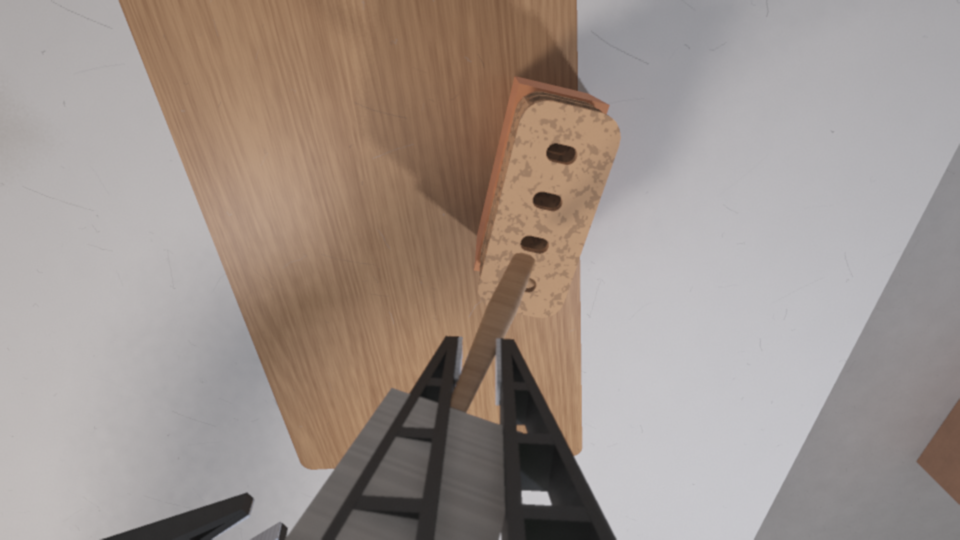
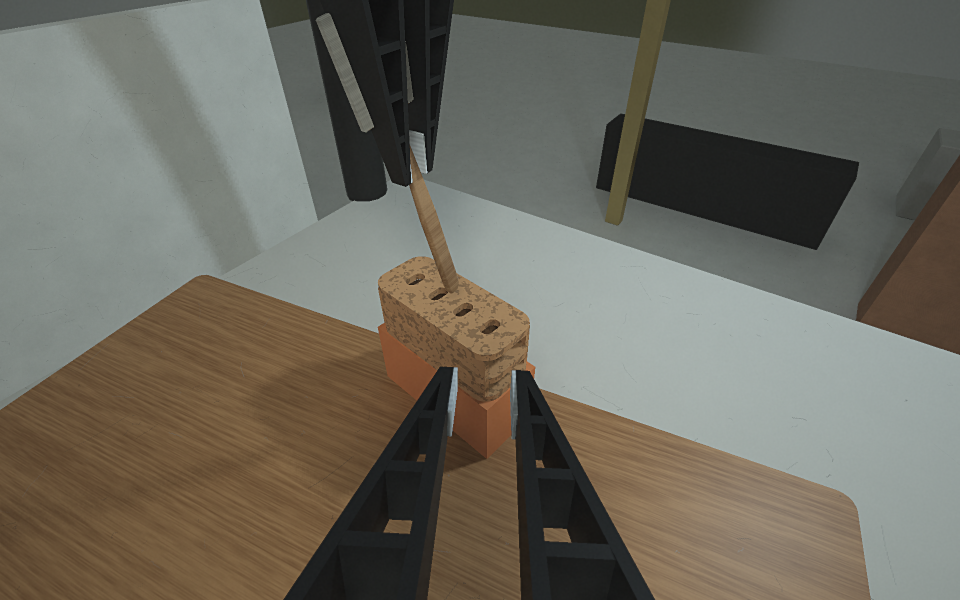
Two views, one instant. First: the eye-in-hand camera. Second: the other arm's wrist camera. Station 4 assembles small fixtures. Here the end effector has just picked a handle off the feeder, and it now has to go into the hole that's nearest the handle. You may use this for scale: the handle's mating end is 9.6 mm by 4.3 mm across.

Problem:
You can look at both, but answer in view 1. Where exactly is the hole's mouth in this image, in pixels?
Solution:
[534, 244]
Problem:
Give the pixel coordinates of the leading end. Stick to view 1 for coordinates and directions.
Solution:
[525, 256]
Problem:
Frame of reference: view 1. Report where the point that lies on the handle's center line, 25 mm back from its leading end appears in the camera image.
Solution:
[515, 278]
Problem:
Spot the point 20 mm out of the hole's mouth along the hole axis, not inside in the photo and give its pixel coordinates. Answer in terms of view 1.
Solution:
[538, 263]
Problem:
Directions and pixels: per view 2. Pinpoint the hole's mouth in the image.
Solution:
[463, 309]
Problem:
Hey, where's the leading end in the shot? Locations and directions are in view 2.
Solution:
[453, 289]
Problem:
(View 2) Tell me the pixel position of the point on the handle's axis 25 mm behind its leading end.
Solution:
[442, 257]
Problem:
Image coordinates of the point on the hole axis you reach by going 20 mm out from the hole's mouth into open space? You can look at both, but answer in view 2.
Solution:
[462, 282]
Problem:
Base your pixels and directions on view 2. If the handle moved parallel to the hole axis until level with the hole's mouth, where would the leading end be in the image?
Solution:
[455, 313]
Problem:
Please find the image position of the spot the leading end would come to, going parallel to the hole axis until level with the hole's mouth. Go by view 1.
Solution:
[523, 240]
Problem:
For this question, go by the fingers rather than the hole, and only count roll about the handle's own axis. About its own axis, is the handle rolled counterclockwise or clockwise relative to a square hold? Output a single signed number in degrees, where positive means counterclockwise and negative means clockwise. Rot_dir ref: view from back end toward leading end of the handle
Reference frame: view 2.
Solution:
-10
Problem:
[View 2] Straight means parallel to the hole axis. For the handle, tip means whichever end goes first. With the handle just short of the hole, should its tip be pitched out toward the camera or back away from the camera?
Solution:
Out toward the camera
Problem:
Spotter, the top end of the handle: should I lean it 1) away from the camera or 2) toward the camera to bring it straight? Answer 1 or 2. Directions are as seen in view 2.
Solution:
1
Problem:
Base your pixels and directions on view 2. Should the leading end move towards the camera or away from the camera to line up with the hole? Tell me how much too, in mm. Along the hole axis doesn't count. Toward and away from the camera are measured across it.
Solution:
3 mm away
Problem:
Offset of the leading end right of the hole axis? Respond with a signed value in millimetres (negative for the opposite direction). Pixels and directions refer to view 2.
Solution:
-5
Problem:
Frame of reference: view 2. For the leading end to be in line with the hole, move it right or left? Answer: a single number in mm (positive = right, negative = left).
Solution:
5
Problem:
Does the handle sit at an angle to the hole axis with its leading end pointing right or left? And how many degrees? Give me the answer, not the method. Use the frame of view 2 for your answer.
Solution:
11 degrees right
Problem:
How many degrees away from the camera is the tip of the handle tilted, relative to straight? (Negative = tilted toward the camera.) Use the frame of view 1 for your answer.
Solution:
8°
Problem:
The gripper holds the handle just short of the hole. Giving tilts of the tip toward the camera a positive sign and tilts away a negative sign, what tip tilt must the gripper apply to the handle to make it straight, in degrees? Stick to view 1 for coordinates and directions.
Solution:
+8°
